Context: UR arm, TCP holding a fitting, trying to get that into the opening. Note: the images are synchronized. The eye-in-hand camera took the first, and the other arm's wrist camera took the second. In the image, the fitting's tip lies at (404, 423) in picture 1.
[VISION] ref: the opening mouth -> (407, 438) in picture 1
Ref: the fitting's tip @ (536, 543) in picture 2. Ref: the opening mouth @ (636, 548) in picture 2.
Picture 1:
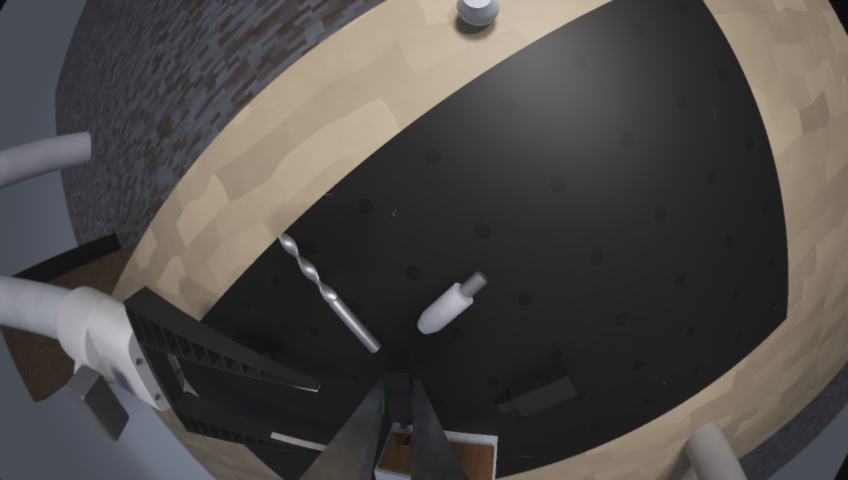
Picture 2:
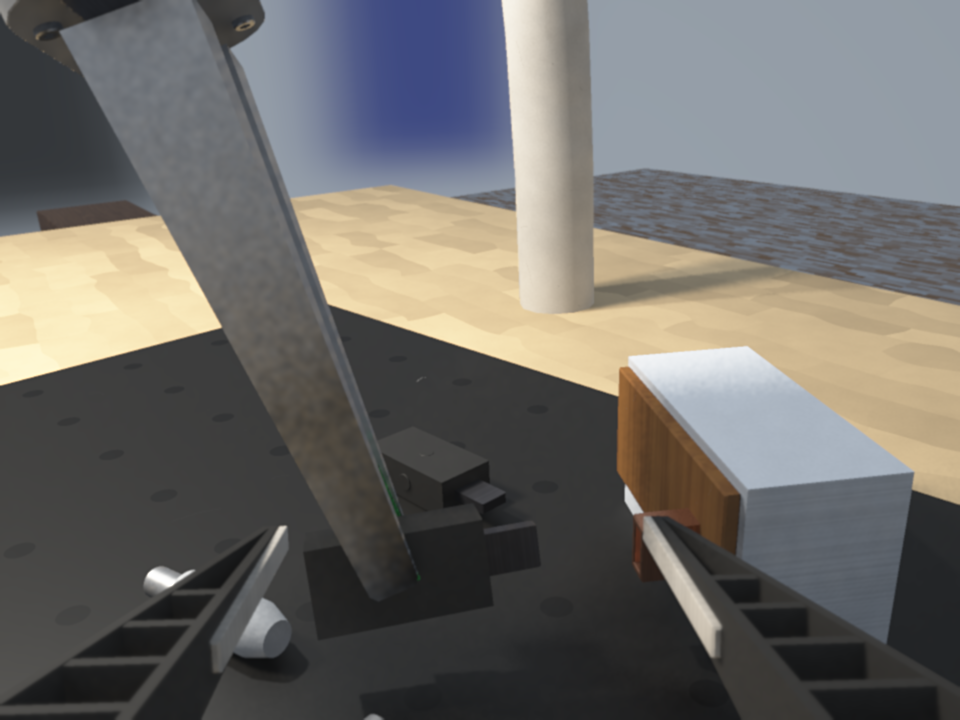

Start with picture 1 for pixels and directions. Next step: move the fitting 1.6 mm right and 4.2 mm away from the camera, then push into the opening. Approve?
Not yet. Swing the fitting's back end 2.4° right and 3.6° towards the camera, pivoting on its leading end. Turn it 13.1° clockwise, as seen from its back end. Then make that move, and guide it straight in.

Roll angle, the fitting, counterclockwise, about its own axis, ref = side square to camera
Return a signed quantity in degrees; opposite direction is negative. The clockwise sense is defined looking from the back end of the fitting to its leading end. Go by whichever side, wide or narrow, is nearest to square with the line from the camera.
-6.9
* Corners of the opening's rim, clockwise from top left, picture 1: (406, 432), (411, 433), (408, 444), (402, 443)
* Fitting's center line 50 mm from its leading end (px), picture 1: (397, 363)
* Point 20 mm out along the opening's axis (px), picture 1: (406, 421)
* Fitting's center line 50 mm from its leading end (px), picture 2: (317, 584)
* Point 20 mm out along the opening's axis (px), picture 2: (553, 557)
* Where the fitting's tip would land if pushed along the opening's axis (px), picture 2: (637, 532)
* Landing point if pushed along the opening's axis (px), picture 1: (405, 443)
